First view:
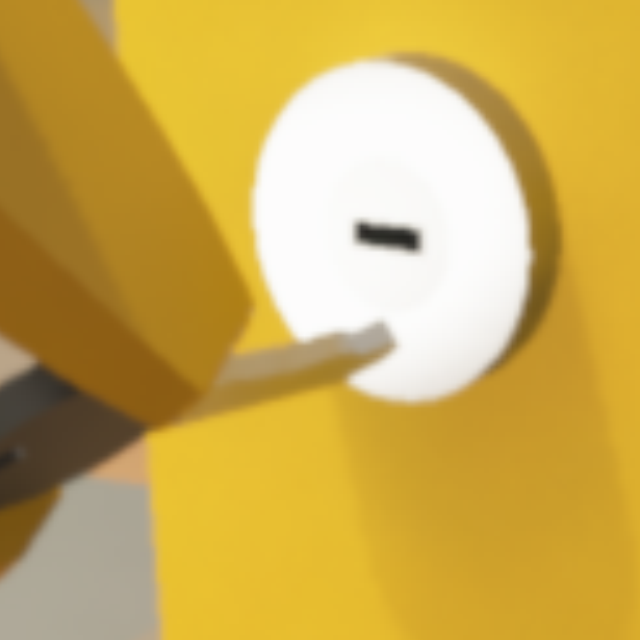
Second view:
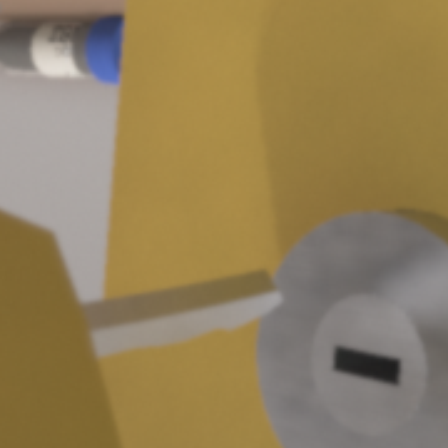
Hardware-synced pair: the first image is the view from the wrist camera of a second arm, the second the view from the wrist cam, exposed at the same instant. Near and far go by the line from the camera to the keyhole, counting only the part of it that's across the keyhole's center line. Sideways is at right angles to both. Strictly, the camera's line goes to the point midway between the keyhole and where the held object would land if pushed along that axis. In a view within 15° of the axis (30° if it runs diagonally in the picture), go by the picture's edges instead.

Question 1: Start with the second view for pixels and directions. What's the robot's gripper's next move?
Tilt the grasped key's tail end 6.1° up in the image, pivoting on its leading end. Turn it 39.0° clockwise, as seen from its tail end. Shift the grasped key 8.0 mm down in the image and 3.3 mm toward the camera. Then guide it straight in.
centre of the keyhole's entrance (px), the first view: (387,236)
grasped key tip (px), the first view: (388,341)
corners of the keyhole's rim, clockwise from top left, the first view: (350,216), (424,226), (424,256), (351,246)
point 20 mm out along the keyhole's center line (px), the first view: (244,293)
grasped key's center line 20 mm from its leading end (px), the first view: (230,381)
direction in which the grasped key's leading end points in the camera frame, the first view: [0.71, -0.31, 0.63]
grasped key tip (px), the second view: (269,295)
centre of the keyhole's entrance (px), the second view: (366,365)
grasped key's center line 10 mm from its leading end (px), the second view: (186,315)
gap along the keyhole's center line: 7.6 mm
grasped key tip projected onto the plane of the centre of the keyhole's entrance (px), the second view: (327,289)
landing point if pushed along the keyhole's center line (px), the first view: (439,319)

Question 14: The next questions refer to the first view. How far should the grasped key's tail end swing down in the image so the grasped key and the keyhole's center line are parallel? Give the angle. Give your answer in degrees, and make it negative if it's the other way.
6.3

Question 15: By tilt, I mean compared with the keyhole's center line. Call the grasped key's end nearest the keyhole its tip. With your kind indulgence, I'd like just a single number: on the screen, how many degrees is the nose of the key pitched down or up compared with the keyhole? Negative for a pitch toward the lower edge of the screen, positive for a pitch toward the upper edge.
-6.3°
